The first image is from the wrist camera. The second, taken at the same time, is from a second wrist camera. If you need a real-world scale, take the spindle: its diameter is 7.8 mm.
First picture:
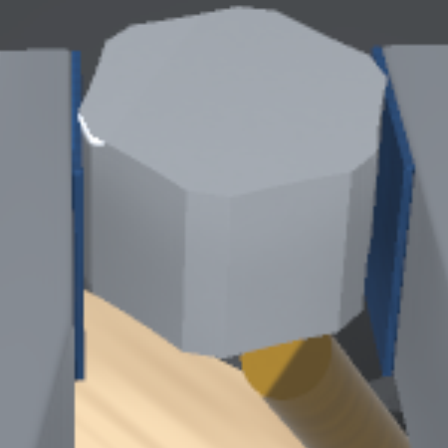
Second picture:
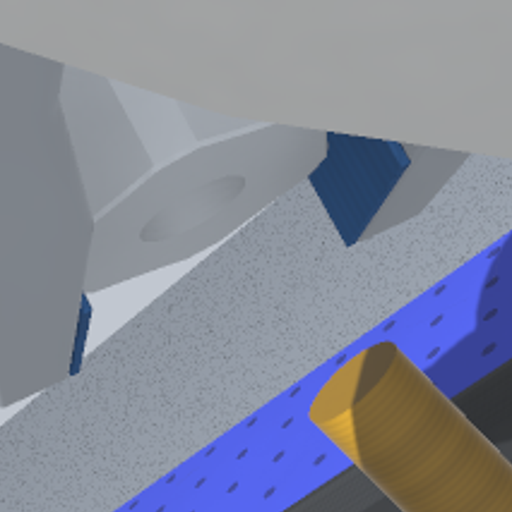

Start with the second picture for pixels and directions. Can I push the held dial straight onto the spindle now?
No. Swing the held dial's back end 15.3° left and 27.3° toward the camera, pivoting on its bottom. Shift the held dial 0.5 mm left and 1.4 mm toward the camera. Then push it straight on.

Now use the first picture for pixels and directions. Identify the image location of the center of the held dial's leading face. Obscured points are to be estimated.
(228, 252)

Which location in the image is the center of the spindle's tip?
(286, 353)

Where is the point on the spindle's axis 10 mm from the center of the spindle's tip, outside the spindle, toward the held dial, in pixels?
(246, 304)

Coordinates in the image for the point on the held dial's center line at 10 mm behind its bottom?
(232, 146)

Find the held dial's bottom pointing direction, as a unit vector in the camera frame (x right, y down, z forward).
[0.01, 0.88, 0.48]

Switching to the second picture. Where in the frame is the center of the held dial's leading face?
(192, 209)

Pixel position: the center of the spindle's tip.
(351, 381)

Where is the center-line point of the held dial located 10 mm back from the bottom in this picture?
(127, 88)

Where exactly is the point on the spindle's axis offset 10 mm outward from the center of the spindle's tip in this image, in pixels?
(255, 284)

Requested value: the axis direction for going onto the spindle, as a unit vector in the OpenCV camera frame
[0.72, 0.65, 0.22]

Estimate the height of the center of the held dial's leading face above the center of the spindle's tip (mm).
16.6

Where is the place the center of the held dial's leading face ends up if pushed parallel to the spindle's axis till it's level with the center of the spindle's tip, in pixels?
(352, 371)

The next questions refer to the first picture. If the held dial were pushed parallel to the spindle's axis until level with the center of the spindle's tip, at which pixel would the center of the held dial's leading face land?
(294, 336)
